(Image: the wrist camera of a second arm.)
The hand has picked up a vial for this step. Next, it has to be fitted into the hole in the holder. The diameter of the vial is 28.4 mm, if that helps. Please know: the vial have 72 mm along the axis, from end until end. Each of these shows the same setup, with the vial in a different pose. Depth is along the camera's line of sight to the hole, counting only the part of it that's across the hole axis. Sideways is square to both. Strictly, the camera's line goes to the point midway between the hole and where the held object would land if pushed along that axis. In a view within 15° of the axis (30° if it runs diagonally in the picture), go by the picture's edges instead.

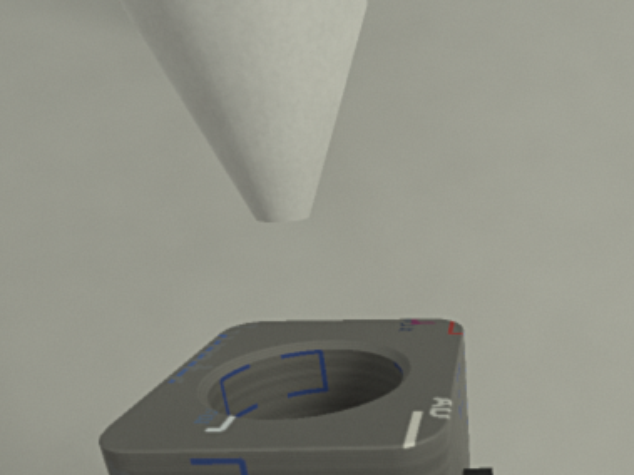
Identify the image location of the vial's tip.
[282, 217]
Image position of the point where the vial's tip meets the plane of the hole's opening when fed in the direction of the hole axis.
[307, 374]
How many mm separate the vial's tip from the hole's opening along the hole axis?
23 mm

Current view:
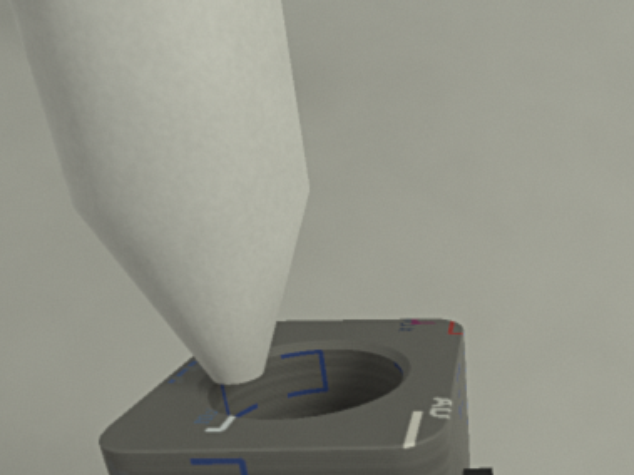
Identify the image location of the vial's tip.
[238, 374]
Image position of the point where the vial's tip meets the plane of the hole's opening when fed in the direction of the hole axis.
[240, 384]
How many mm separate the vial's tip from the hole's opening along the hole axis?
2 mm

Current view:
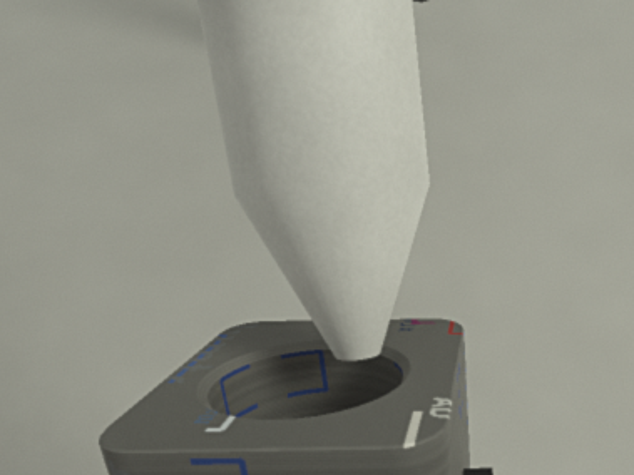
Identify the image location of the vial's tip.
[358, 354]
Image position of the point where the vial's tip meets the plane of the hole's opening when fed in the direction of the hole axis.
[358, 359]
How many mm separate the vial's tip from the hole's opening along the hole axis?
1 mm
